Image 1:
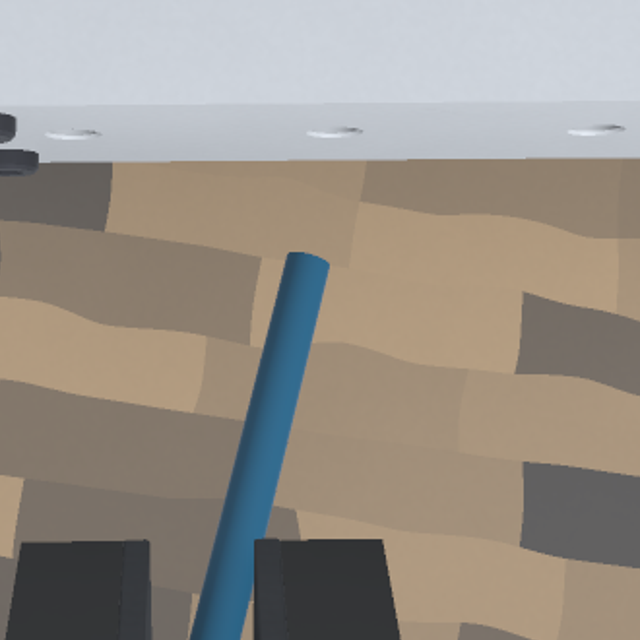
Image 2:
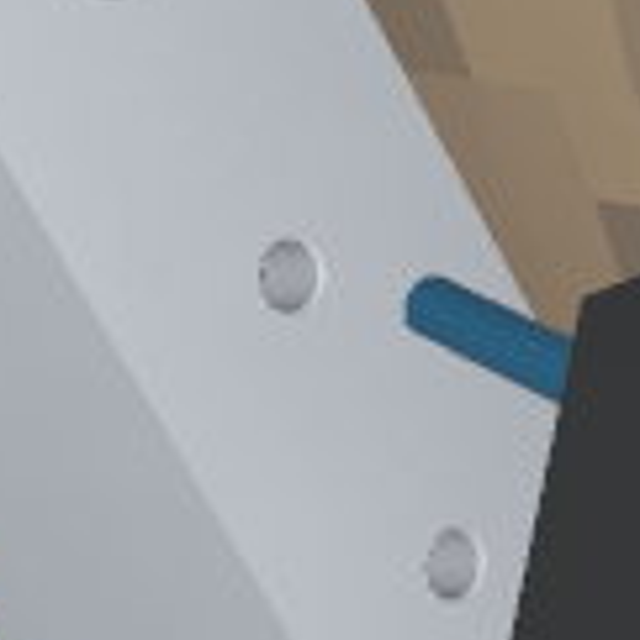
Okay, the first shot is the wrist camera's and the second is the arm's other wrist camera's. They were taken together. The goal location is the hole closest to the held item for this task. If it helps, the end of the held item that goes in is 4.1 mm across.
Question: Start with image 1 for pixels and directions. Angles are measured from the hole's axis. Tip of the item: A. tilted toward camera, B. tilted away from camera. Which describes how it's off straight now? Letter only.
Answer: B
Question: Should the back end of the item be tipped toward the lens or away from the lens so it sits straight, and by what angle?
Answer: Away from the lens, 13°
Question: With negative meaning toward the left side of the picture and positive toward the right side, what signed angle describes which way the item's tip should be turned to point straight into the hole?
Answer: -15°
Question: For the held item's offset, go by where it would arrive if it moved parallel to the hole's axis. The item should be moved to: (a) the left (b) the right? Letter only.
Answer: b
